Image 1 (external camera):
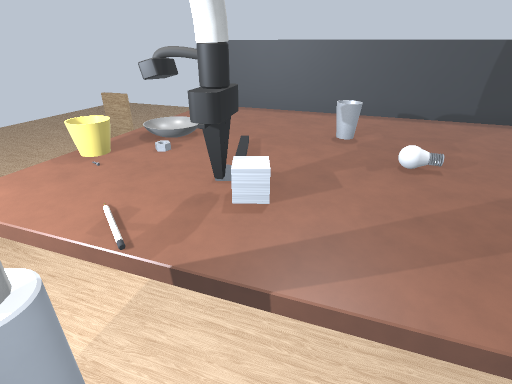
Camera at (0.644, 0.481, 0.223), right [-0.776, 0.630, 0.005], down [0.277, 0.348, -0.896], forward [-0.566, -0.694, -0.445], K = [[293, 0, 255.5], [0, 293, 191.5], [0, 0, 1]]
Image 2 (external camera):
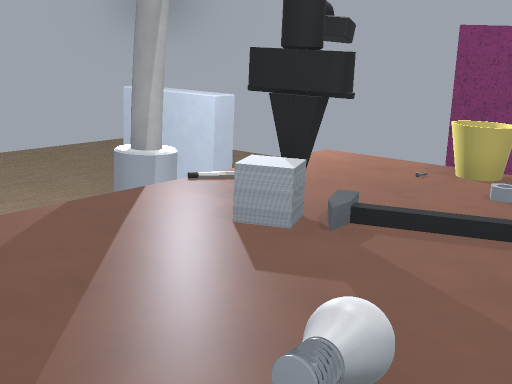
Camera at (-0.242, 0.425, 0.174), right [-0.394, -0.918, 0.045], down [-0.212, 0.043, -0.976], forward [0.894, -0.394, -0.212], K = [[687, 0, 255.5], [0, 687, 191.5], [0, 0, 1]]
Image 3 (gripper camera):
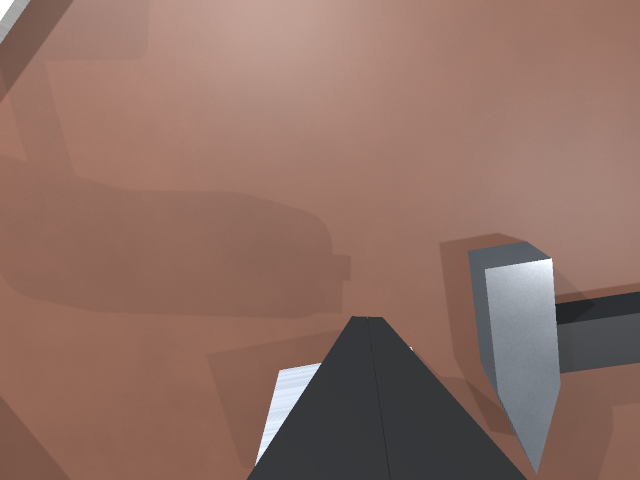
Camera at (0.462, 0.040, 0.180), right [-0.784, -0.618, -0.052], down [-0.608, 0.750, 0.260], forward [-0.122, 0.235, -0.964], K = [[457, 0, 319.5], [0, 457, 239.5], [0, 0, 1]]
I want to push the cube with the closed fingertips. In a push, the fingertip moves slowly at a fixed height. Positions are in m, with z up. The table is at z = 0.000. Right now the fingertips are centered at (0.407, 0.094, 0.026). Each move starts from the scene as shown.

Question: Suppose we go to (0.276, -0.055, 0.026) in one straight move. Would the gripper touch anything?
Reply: No

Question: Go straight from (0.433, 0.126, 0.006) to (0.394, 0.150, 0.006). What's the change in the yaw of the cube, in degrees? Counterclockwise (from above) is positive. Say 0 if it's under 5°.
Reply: 19

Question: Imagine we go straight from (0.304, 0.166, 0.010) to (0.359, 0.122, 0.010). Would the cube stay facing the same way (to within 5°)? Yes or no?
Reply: No

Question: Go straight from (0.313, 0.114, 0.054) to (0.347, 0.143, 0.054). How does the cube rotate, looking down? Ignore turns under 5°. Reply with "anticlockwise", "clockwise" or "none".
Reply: clockwise

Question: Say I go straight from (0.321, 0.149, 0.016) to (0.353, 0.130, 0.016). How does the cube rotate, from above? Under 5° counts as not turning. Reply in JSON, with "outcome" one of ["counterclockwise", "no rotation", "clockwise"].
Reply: {"outcome": "counterclockwise"}

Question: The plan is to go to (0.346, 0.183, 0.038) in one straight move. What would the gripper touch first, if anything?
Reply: The cube

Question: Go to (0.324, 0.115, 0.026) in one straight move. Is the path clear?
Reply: No.
